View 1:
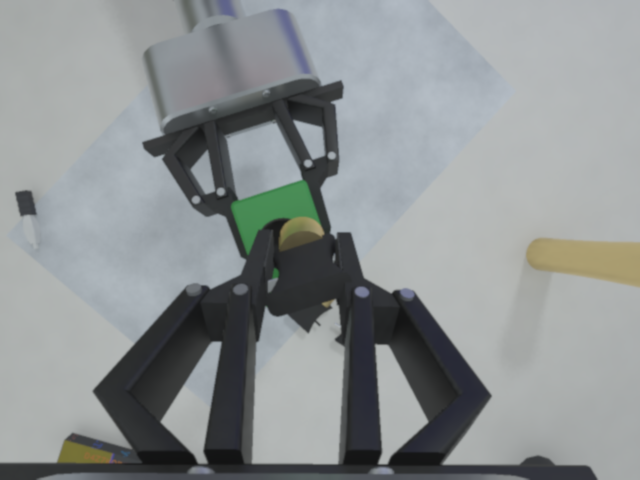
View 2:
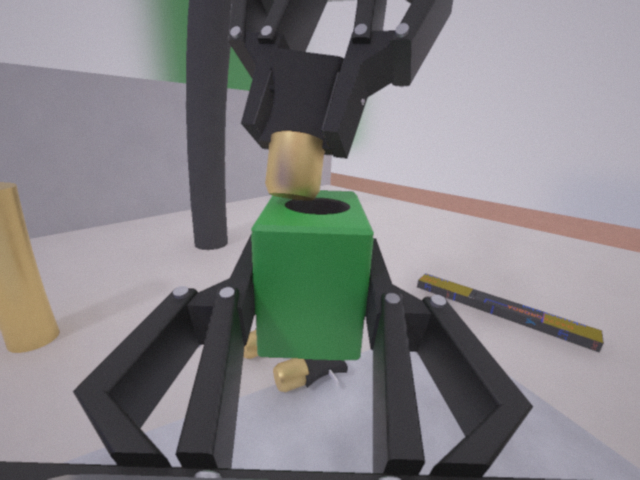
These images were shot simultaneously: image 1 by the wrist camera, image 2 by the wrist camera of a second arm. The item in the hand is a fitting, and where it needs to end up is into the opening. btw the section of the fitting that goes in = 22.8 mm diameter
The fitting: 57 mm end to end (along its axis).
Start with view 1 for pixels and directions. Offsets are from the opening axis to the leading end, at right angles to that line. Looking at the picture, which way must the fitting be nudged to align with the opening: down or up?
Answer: Down
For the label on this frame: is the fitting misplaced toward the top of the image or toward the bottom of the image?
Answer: Top
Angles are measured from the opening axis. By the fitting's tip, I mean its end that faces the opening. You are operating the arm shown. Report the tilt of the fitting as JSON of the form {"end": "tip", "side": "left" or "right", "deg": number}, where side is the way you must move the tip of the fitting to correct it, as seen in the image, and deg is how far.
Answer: {"end": "tip", "side": "right", "deg": 2}
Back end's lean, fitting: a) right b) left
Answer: a
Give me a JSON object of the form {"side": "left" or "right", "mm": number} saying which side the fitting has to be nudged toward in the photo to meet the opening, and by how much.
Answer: {"side": "left", "mm": 9.8}
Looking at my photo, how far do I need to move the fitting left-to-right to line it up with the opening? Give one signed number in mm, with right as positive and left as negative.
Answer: -9.8 mm
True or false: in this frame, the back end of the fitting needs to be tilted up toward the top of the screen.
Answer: True
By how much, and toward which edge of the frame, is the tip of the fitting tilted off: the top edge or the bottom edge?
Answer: 21° toward the top edge
